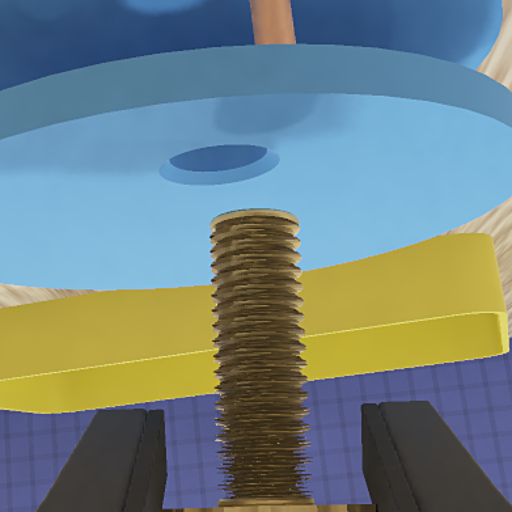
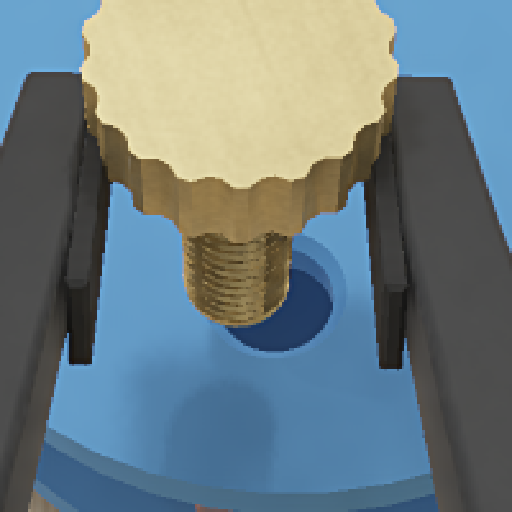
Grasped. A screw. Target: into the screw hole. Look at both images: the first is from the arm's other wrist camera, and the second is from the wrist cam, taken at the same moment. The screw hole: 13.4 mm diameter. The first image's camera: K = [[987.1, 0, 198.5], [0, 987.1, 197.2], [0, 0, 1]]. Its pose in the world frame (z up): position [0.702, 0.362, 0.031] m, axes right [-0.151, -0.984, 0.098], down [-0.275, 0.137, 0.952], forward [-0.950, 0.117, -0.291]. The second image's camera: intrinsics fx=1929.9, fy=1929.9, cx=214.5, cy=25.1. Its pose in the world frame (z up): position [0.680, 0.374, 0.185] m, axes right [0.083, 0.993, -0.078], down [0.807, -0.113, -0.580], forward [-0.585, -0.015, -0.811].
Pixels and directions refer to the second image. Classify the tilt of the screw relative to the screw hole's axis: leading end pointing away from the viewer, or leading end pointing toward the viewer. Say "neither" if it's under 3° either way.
neither
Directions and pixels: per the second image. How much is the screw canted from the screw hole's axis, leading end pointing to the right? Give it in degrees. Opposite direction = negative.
-4
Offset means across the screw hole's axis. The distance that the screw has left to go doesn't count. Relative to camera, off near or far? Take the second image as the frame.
Near
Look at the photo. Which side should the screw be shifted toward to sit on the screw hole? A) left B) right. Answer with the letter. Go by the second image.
B
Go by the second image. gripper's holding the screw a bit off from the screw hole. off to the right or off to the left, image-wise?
to the left
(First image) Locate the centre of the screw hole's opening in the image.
[219, 166]
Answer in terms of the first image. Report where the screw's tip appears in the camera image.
[254, 220]
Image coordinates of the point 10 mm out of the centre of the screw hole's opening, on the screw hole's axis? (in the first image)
[227, 237]
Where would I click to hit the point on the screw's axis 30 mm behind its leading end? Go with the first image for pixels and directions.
[264, 459]
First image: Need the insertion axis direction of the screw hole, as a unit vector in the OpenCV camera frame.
[-0.10, -0.95, 0.29]
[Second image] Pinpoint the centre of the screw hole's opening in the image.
[274, 292]
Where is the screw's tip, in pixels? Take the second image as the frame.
[236, 280]
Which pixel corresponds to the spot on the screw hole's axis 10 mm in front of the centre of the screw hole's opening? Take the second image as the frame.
[269, 250]
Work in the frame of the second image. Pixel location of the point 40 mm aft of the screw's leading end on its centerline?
[239, 81]
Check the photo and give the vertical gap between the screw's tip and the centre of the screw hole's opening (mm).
8.9 mm
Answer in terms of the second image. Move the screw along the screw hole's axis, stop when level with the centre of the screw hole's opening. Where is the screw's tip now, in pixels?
[242, 317]
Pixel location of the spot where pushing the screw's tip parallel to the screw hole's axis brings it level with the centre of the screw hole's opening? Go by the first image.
[246, 155]
